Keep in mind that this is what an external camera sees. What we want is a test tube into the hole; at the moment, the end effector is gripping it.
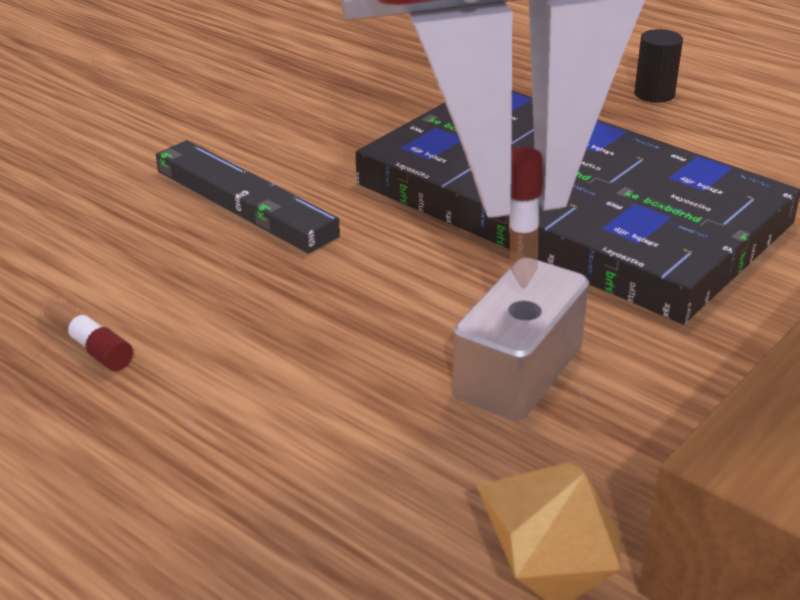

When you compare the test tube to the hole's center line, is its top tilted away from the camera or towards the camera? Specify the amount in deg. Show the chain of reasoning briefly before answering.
If it were straight, the test tube would be seen about 55° from end-on
It's seen about 54° from end-on
Its top leans 55 - 54 = 1° towards the camera, so its tip points away from the camera
Final answer: Towards, 1°

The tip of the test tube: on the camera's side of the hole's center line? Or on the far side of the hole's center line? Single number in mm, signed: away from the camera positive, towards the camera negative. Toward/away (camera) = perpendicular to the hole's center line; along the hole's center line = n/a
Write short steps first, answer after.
Tip at [523, 286], hole at [524, 310]
Gap along the axis ≈ 6.7 mm
Pushed straight in, it lands at [522, 302]
Its miss has a component of 7.6 px away from the camera
Scale that way ≈ 1.74 px/mm
Offset = 7.6 / 1.74 = 4.4 mm
Final answer: 4.4

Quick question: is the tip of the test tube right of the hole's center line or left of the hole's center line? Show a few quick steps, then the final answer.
Tip at [523, 286], hole at [524, 310]
Gap along the axis ≈ 6.7 mm
Pushed straight in, it lands at [522, 302]
Its miss has a component of 2.9 px left
Scale that way ≈ 3.0 px/mm
Offset = 2.9 / 3.0 = 1.0 mm
Final answer: Left

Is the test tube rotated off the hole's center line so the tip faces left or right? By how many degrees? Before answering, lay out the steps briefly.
Tip at [523, 286]
30 mm back along its center line: [523, 209]
If it were straight, that would be at [529, 209]
The difference has a component of 5.1 px left
At about 3.16 px/mm, that's 5.1 / 3.16 = 1.6 mm
Its top leans asin(1.6 / 30) = 3° that way, so its tip points right
Final answer: Right, 3°

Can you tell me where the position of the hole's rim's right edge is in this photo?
[542, 311]

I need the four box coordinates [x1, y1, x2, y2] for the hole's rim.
[508, 300, 541, 320]

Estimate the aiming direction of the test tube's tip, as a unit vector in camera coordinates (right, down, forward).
[0.06, 0.81, 0.59]
